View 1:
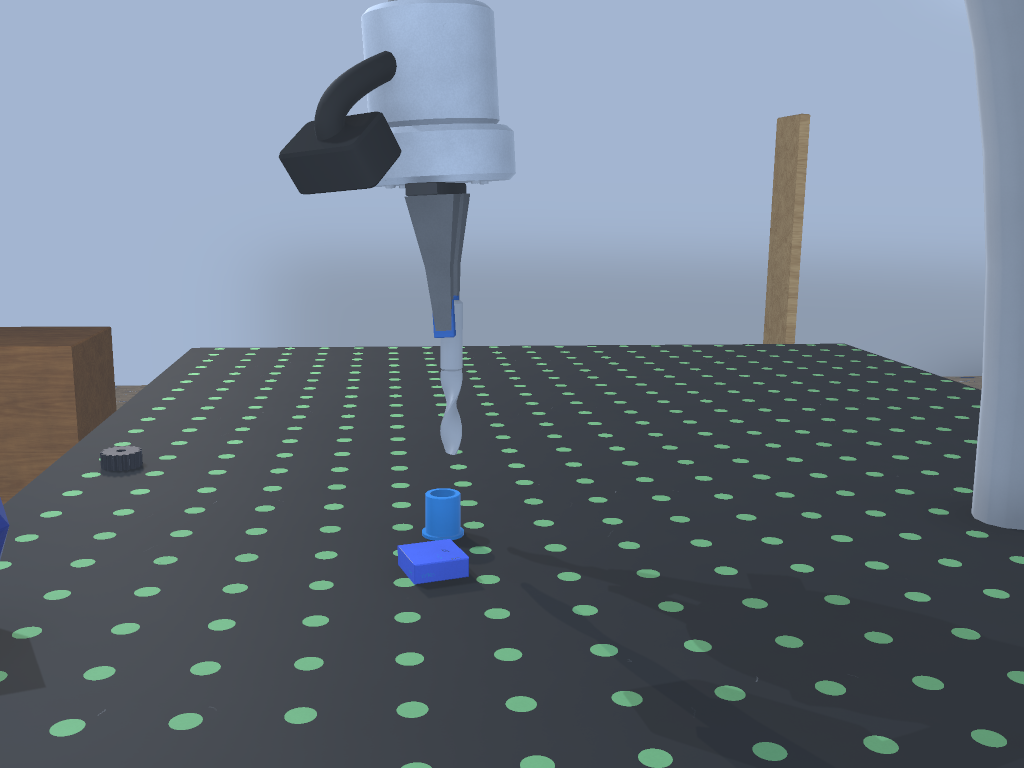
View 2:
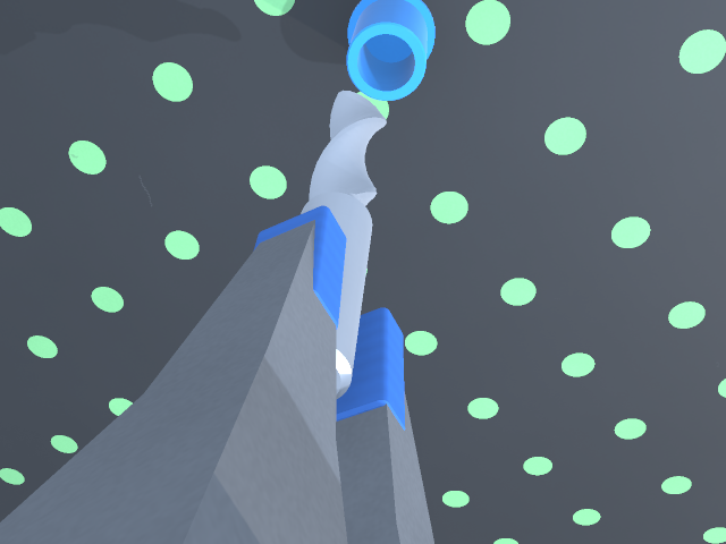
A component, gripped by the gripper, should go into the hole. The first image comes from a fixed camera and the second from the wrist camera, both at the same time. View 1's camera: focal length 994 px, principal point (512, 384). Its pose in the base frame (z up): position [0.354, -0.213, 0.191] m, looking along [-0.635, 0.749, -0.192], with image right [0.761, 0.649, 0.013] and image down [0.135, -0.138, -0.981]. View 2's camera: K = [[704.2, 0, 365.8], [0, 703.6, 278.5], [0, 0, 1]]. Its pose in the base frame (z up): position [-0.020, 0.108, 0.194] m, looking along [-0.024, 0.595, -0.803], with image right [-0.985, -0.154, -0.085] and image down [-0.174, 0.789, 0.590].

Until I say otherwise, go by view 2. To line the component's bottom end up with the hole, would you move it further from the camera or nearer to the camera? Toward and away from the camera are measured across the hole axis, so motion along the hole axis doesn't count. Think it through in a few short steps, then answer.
View 2: leading end at (360, 109), hole at (386, 63)
View 1: leading end at (451, 452), hole at (442, 493)
Let g be the gap along the axis, d the offset away from view 2's camera, and s the offset to the right in view 2
s ≈ -3.6 mm
In view 2 it looks 10.5 mm out along the axis: 0.33 g + 0.94 d + 0.03 s = 10.5
In view 1 it looks 22.5 mm out along the axis: 0.95 g + 0.21 d + 0.22 s = 22.5
Solving: g = 23.9 mm, d = 2.9 mm
=> nearer
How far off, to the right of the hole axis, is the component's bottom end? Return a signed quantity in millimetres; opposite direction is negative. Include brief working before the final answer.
Leading end at (360, 109), hole at (386, 63)
Gap along the axis ≈ 23.8 mm
Pushed straight in, it lands at (369, 71)
Its miss has a component of 14.6 px to the left
Scale that way ≈ 4.06 px/mm
Offset = 14.6 / 4.06 = 3.6 mm
=> -3.6
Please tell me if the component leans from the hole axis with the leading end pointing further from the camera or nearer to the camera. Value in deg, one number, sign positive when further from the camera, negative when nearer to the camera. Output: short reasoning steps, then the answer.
Leading end at (360, 109)
30 mm back along its center line: (346, 174)
If it were straight, that would be at (346, 172)
The difference has a component of 1.1 px further from the camera
At about 4.76 px/mm, that's 1.1 / 4.76 = 0.2 mm
Its rear end leans asin(0.2 / 30) = 0° that way
=> 0
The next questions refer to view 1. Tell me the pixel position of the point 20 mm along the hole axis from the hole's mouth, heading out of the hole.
(442, 458)
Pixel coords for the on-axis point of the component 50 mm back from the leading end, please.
(451, 362)
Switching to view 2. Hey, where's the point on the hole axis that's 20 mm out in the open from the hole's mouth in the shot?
(380, 94)
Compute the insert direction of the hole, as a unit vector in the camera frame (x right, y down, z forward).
[0.08, -0.59, 0.80]
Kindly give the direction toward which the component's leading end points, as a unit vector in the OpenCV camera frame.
[0.08, -0.60, 0.80]
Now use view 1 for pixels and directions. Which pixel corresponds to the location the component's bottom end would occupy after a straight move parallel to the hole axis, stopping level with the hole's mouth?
(451, 493)
